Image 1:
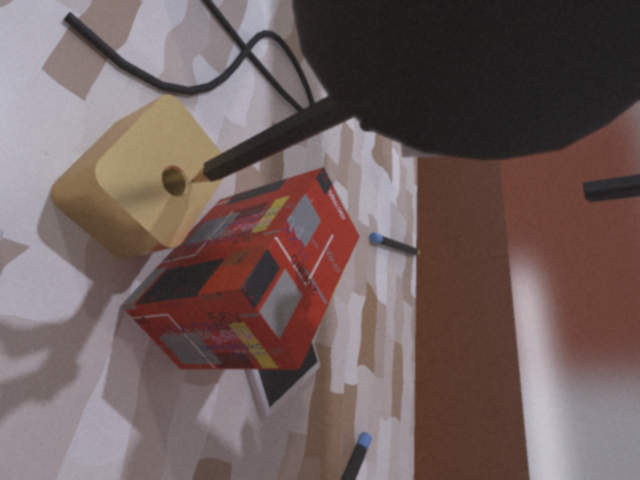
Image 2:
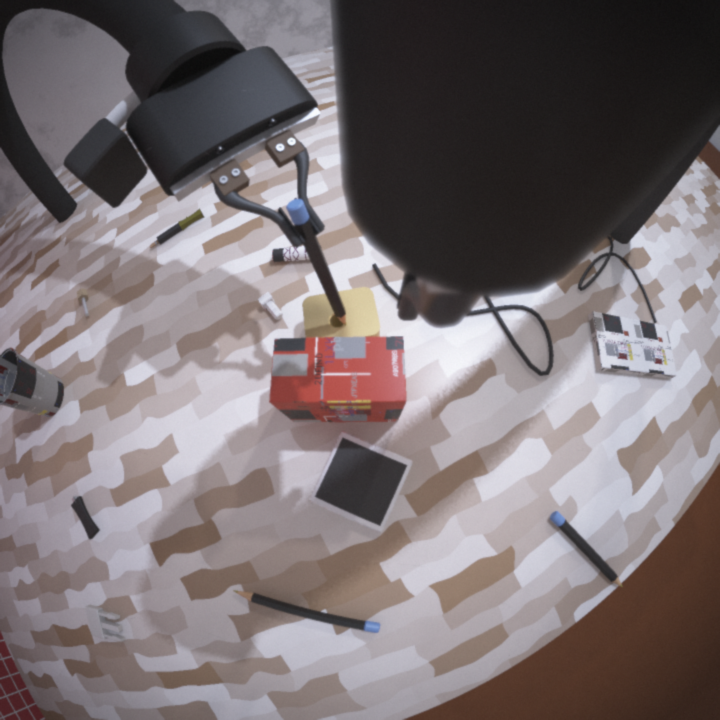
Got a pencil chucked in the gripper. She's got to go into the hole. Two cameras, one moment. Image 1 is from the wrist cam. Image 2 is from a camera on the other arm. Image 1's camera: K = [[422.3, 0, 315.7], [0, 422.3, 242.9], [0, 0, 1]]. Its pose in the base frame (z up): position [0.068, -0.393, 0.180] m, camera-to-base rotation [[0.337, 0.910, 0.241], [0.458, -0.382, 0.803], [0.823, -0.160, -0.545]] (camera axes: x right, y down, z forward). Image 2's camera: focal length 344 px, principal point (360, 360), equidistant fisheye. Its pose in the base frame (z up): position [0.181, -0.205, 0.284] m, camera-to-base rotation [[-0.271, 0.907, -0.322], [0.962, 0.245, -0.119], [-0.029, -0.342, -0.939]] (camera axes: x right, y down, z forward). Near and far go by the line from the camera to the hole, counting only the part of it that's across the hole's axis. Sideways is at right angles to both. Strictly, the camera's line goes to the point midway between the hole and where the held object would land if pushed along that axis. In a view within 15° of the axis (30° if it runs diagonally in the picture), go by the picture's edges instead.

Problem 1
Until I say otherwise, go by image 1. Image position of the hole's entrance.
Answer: (175, 181)
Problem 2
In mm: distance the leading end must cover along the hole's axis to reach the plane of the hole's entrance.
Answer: 0 mm
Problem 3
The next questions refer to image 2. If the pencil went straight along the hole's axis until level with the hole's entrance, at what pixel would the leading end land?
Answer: (345, 325)
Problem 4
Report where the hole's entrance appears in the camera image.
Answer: (337, 320)
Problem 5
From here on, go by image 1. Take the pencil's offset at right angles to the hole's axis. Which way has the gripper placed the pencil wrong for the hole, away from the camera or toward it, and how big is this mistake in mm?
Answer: Away from the camera, 8 mm.
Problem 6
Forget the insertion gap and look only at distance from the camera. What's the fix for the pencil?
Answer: Move it toward the camera.
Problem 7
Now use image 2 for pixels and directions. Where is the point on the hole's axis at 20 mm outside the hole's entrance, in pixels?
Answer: (334, 308)
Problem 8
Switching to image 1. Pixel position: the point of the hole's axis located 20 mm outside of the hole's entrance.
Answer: (207, 169)
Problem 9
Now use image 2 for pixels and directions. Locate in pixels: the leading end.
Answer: (345, 325)
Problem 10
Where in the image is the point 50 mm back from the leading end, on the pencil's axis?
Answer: (329, 287)
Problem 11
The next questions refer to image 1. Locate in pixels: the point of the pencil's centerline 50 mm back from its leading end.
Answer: (258, 148)
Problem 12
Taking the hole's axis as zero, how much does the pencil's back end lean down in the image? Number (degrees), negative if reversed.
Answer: -4
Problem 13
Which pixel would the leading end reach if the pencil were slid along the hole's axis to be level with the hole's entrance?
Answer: (190, 182)
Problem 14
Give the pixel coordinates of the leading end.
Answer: (191, 181)
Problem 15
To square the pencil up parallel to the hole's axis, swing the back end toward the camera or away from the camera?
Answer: Away
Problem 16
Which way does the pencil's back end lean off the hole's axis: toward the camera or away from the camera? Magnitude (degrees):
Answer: Toward, 11°
